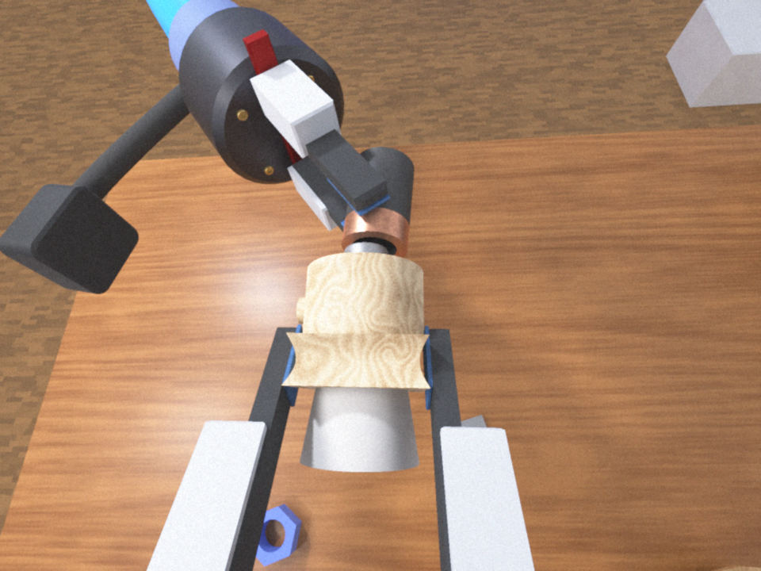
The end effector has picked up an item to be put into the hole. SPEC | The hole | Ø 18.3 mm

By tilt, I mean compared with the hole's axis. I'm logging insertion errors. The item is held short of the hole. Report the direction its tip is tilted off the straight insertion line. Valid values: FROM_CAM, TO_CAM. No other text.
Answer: TO_CAM

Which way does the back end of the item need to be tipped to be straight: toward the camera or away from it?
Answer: The back end needs to be tipped toward the camera.

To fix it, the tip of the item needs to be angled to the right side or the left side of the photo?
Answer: It needs to be angled to the right side.

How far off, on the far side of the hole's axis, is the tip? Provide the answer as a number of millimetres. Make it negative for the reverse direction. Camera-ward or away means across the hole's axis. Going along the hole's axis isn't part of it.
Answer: -3

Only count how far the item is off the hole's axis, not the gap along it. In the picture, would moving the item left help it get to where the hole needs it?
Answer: No

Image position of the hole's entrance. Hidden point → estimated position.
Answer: (374, 248)

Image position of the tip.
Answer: (366, 250)

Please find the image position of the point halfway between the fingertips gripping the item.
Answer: (363, 337)

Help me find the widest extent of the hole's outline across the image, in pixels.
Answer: 45 px

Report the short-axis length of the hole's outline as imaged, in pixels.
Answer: 22 px

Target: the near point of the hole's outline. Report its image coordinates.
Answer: (376, 237)

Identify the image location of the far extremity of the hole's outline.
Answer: (372, 258)

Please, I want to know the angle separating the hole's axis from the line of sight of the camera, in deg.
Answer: 62 degrees

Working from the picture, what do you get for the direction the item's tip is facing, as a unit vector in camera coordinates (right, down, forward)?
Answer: [0.02, -0.96, 0.28]

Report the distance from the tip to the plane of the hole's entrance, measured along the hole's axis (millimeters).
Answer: 3 mm

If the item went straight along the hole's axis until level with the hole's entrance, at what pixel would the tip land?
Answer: (367, 244)

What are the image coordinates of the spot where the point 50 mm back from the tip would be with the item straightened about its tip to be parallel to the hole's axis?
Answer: (349, 378)

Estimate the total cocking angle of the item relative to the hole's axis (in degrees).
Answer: 8 degrees
